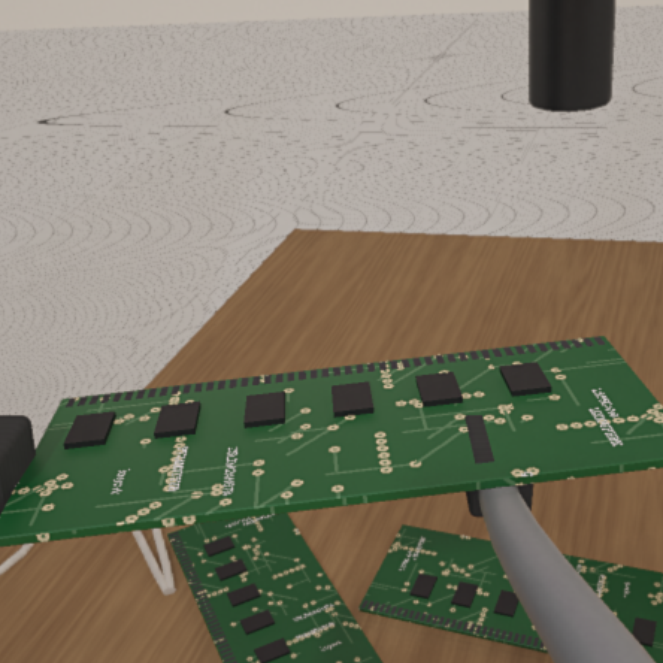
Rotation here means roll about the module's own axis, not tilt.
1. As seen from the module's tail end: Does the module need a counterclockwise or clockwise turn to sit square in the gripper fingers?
Clockwise
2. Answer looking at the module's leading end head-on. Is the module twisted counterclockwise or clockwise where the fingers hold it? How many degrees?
Clockwise, 6°
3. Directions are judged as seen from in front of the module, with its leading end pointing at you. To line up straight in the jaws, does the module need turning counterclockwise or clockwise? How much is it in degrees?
Counterclockwise, 6°
